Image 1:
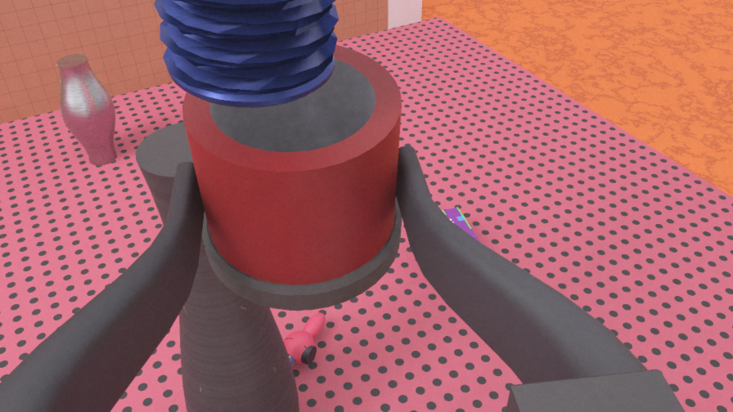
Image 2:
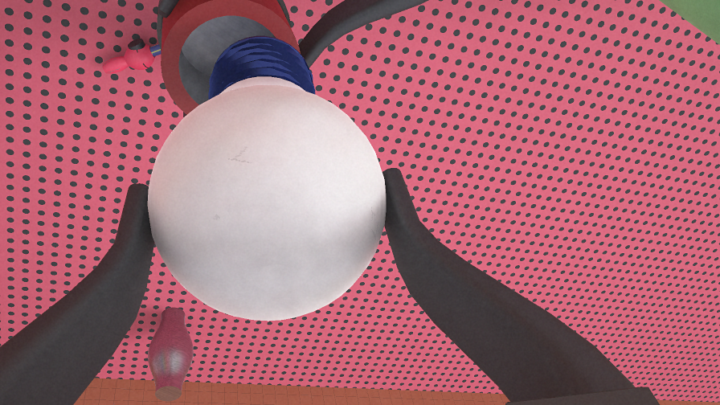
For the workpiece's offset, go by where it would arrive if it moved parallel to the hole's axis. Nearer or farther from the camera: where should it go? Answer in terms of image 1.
farther
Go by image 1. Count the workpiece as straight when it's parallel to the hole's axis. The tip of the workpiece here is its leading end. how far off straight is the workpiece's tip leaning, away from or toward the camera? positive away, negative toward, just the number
-4°
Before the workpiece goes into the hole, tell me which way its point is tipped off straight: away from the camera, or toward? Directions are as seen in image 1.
Toward
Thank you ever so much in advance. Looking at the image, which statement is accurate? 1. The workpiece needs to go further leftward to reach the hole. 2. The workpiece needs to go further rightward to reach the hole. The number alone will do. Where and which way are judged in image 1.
2
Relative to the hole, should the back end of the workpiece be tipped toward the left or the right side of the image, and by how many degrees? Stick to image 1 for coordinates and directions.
Toward the left side, 3 degrees
